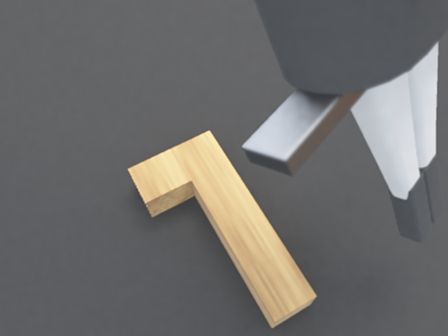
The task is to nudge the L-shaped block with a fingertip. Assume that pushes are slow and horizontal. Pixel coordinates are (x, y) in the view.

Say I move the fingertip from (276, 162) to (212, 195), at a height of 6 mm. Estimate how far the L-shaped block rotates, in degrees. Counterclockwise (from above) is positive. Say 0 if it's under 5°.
25
